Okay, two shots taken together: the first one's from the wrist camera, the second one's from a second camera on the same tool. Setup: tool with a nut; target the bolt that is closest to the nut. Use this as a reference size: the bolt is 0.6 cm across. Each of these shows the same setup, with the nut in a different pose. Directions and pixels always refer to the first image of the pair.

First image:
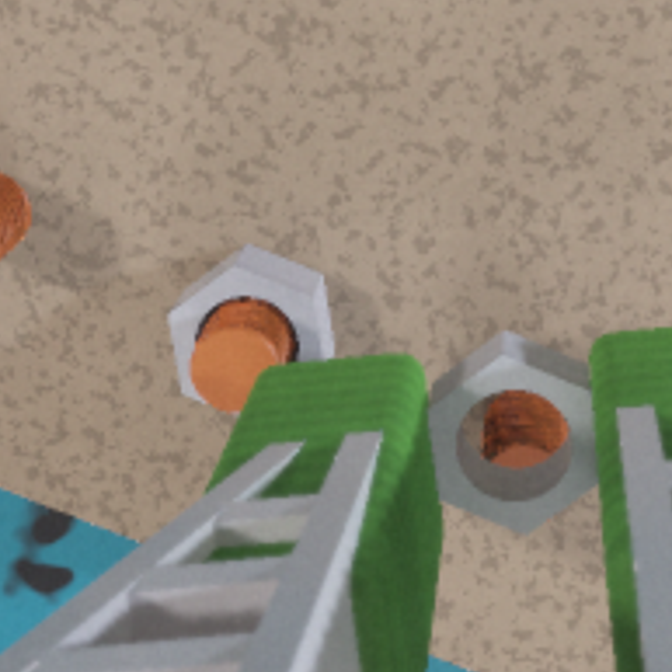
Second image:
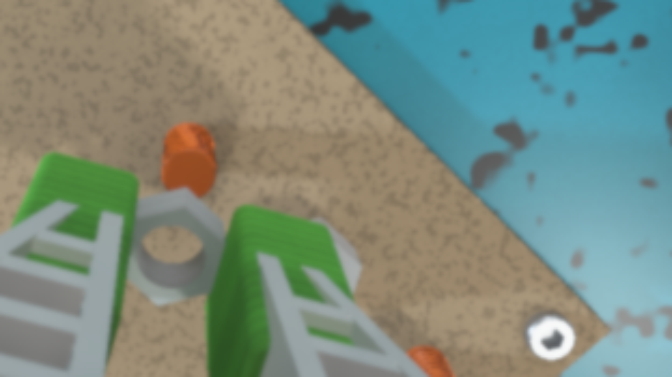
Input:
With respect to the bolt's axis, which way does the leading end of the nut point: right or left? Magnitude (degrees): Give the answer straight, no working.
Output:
0°
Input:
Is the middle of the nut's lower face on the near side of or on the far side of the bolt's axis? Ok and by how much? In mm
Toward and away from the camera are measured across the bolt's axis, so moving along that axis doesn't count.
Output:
5.8 mm to the near side

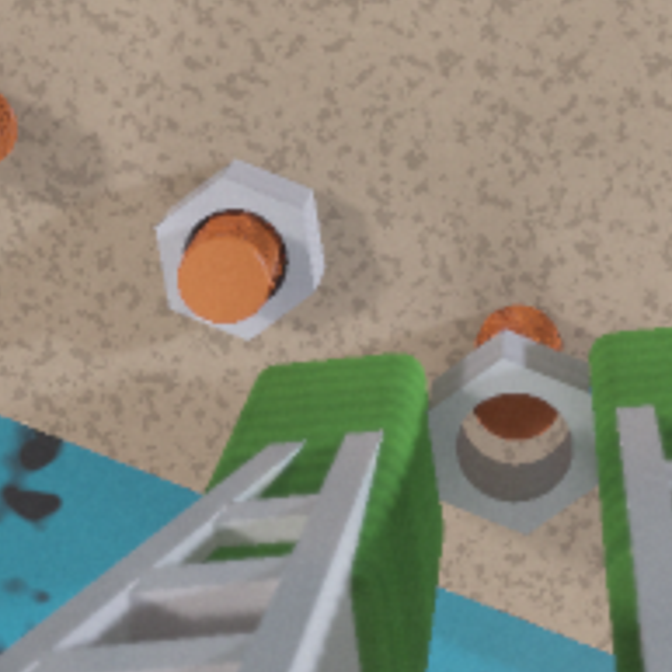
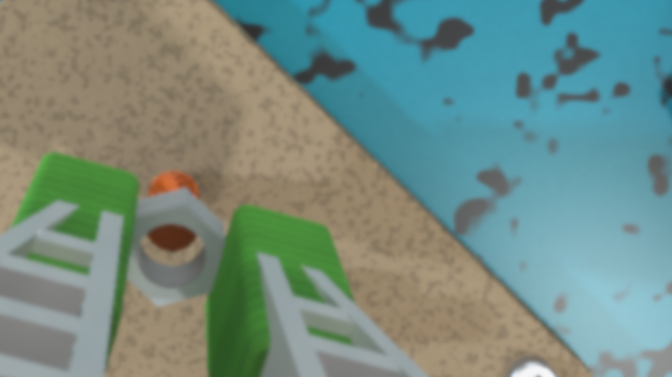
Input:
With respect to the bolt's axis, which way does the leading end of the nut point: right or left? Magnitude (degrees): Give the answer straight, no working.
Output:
0°
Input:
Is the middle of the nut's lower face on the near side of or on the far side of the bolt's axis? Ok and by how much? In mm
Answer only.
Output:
0.0 mm

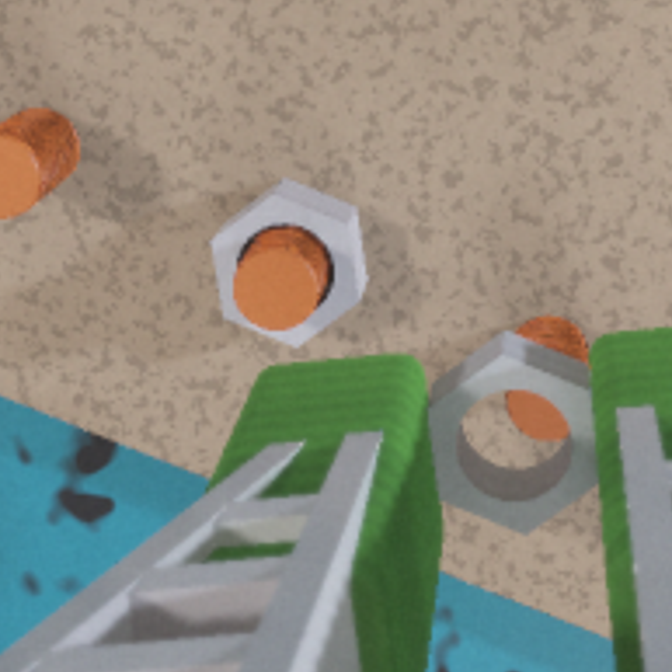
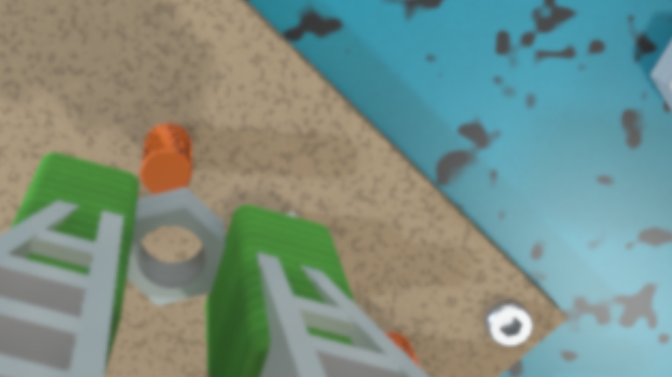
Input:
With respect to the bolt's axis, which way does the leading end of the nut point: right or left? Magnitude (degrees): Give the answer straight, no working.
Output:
0°
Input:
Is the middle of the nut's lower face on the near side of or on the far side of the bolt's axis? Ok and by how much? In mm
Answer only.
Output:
2.5 mm to the near side
